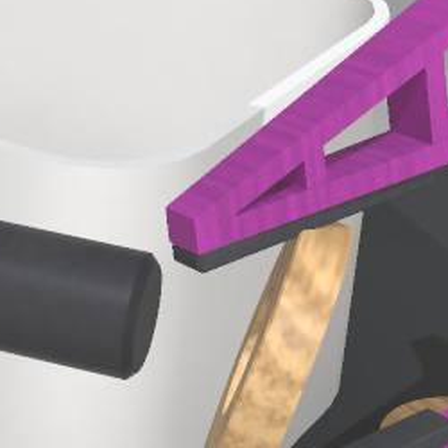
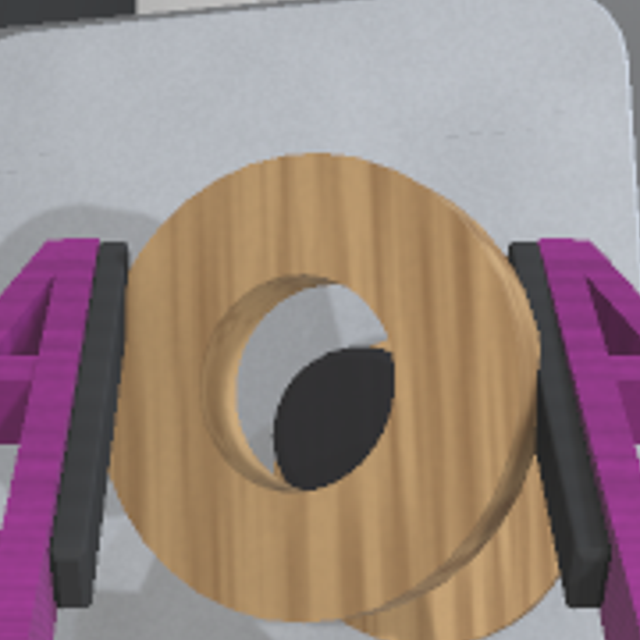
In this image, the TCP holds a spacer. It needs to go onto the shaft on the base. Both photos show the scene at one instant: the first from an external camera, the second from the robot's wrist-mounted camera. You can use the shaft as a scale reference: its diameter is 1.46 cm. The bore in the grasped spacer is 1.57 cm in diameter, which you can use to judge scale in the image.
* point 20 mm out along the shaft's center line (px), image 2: (308, 390)
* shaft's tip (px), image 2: (356, 431)
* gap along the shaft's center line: 12.0 mm
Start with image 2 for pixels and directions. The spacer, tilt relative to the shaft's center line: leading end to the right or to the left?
right
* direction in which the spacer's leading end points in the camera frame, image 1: [-0.92, -0.37, 0.13]
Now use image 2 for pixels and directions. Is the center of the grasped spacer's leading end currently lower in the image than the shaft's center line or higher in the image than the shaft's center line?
higher
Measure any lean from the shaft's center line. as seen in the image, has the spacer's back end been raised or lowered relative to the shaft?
it's been lowered.
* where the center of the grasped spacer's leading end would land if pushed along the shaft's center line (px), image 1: (144, 324)
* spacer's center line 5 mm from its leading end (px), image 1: (290, 366)
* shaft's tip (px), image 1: (147, 318)
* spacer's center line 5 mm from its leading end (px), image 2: (298, 383)
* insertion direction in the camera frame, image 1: [-0.95, -0.16, 0.28]
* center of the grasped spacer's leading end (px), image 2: (327, 388)
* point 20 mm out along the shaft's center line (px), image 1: (321, 357)
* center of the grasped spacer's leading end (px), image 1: (248, 348)
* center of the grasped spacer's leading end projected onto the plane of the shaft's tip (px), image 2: (354, 412)
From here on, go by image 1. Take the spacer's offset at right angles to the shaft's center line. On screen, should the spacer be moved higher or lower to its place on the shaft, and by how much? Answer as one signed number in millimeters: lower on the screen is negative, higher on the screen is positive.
+0.8 mm
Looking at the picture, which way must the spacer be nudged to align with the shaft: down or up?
Up
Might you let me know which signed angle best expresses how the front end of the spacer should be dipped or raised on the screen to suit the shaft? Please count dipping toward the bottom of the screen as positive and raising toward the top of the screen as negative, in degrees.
+10°
